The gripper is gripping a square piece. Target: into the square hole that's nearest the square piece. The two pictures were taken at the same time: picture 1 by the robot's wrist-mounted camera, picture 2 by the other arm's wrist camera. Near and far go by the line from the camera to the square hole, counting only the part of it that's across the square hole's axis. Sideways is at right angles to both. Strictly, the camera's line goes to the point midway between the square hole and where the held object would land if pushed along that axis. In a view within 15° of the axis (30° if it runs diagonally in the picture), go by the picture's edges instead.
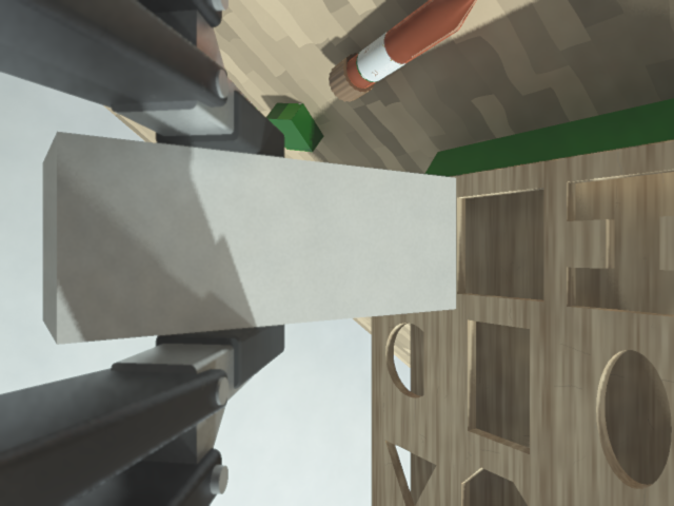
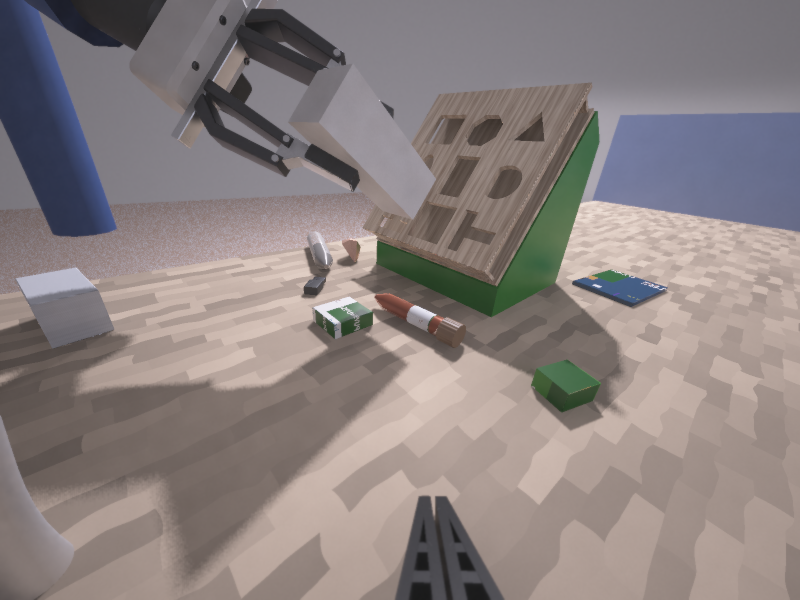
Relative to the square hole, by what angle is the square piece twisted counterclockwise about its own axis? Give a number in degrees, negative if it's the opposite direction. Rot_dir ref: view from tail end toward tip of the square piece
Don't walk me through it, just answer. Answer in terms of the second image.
0
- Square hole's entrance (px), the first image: (496, 245)
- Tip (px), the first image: (411, 244)
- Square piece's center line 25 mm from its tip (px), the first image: (348, 243)
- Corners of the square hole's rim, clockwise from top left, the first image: (457, 197), (543, 187), (543, 301), (457, 293)
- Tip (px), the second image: (408, 195)
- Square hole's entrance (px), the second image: (431, 221)
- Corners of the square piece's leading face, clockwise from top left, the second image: (403, 173), (436, 179), (413, 219), (382, 210)
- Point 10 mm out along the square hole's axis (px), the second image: (426, 216)
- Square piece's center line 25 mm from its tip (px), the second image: (391, 177)
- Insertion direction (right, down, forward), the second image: [0.55, 0.33, 0.77]
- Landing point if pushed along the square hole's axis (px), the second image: (431, 221)
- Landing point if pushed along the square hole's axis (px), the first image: (496, 245)
